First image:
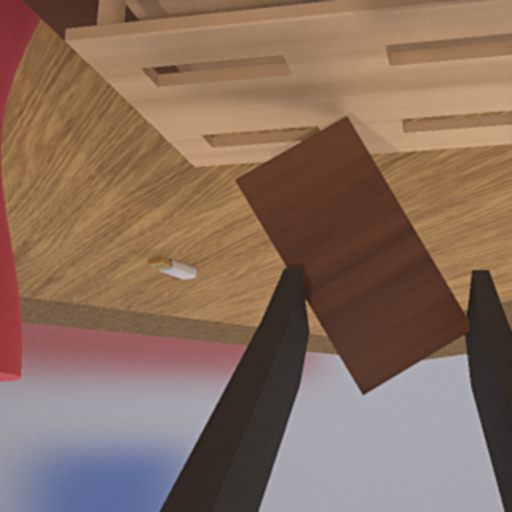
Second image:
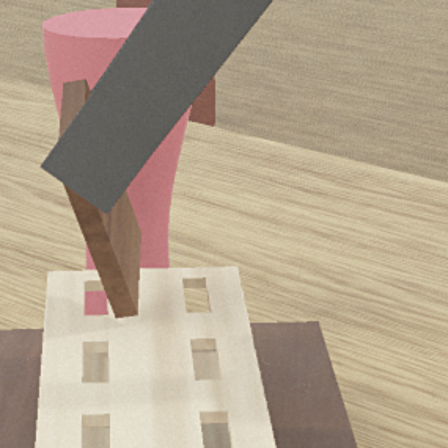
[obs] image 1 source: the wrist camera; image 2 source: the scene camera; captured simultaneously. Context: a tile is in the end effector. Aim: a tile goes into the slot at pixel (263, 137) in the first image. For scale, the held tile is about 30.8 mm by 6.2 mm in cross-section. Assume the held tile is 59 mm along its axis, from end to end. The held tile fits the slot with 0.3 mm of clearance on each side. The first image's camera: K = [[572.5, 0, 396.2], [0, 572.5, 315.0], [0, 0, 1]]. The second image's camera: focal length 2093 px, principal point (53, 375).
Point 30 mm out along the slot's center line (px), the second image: (92, 194)
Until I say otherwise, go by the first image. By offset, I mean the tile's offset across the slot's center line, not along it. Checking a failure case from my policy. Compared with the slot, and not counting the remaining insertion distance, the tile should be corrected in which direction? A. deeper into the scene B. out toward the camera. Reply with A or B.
A
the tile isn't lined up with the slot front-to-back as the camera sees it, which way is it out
forward, toward the camera
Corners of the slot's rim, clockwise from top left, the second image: (83, 280), (107, 280), (108, 315), (83, 315)
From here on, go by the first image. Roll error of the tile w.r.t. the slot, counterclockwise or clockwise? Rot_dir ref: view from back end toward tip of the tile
Clockwise
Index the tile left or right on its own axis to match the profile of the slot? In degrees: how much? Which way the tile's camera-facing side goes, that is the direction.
7 degrees left
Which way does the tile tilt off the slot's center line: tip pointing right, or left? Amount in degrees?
32 degrees left
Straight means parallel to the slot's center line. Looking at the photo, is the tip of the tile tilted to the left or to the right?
To the left.
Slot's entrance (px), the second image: (95, 297)
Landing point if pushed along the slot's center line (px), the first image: (293, 114)
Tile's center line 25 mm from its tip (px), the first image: (345, 239)
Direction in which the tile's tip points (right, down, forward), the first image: [-0.51, -0.86, 0.00]
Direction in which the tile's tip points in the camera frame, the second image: [0.27, 0.62, 0.73]
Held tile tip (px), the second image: (128, 275)
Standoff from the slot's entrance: 9.8 mm
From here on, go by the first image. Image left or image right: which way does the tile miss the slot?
Image right
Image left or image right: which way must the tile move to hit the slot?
Image left
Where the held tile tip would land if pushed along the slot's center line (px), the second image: (129, 309)
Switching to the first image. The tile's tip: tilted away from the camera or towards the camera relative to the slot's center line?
Towards
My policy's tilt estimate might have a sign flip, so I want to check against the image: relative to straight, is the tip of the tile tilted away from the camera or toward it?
The tip is tilted toward the camera.
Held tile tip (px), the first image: (292, 151)
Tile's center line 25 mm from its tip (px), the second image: (105, 213)
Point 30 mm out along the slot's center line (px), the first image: (259, 245)
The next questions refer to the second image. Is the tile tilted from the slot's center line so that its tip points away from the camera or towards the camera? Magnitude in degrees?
29 degrees away
